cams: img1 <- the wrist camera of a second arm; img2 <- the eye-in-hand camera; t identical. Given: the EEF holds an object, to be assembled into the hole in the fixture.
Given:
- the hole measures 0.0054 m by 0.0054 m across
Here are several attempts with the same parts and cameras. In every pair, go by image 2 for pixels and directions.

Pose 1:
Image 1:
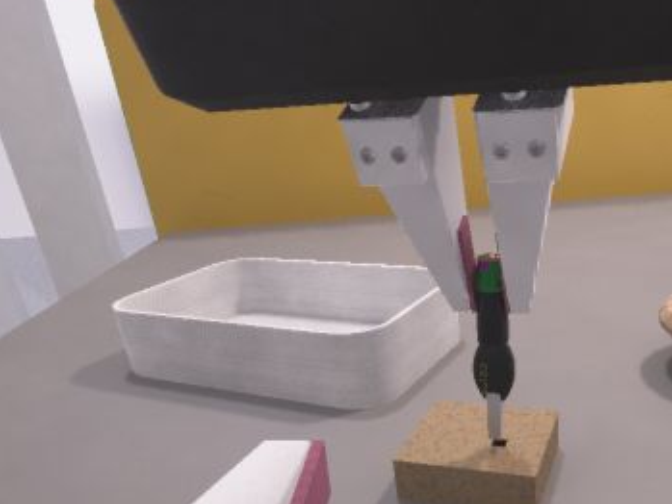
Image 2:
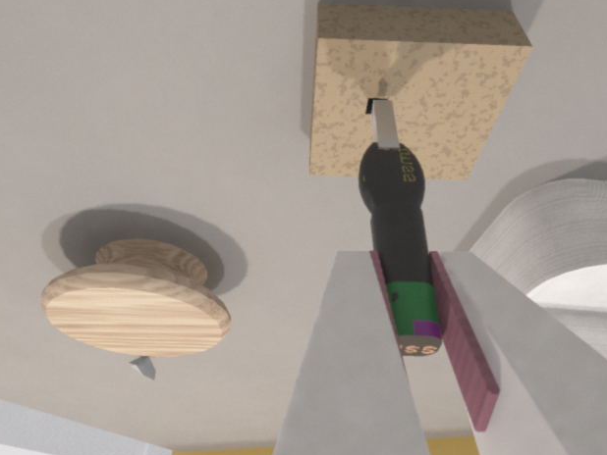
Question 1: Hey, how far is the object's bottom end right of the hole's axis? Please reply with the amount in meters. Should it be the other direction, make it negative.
0.001
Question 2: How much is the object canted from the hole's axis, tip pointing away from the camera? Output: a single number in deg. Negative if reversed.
3
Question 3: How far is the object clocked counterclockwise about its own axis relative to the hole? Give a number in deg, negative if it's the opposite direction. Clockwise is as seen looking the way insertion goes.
2
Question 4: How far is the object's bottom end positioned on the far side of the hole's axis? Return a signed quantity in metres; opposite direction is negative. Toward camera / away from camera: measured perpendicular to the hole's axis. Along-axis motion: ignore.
-0.003
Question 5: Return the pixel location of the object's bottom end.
(381, 107)
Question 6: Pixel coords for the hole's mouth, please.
(376, 106)
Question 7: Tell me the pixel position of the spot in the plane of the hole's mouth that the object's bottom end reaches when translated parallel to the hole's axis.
(379, 96)

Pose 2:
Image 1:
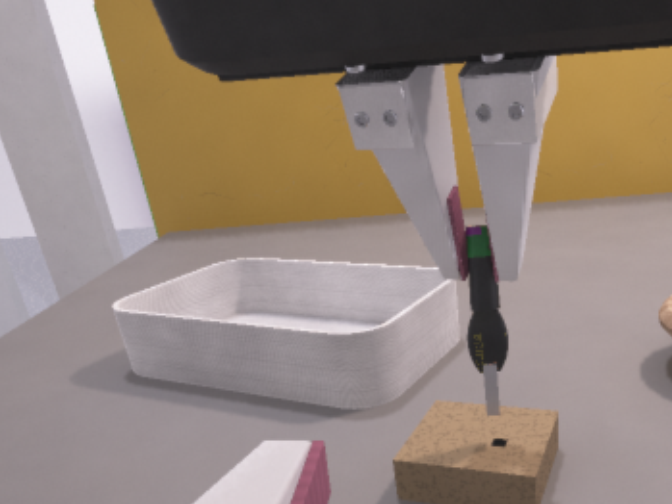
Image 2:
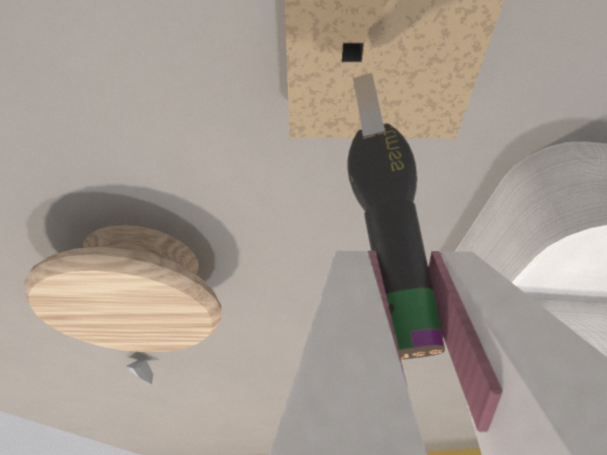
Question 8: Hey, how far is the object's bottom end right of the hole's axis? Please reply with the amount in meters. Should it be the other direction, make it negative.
0.002
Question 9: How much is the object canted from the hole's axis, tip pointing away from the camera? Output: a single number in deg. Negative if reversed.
-9
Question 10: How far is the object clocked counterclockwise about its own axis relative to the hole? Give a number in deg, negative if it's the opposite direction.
17
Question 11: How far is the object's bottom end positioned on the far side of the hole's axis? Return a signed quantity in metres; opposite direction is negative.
0.002
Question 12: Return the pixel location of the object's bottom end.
(364, 82)
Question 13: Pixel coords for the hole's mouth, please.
(352, 52)
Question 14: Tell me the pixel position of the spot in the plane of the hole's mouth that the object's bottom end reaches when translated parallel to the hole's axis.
(360, 58)
